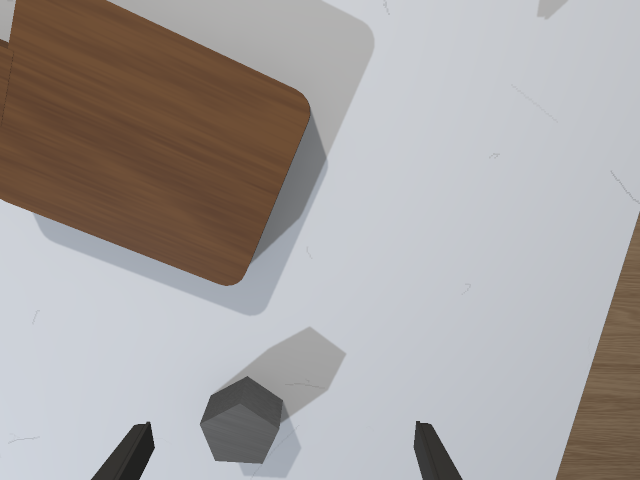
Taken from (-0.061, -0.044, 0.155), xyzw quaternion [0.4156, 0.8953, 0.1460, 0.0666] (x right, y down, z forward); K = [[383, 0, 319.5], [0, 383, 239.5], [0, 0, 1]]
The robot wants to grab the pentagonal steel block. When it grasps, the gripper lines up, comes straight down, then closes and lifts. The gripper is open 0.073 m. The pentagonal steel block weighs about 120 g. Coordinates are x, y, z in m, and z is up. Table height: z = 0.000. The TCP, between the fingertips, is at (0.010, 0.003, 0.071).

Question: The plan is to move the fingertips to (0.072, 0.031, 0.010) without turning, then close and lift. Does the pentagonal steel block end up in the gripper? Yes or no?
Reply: Yes

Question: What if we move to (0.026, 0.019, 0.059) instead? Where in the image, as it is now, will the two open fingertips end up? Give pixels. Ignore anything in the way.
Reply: (184, 458) and (405, 458)
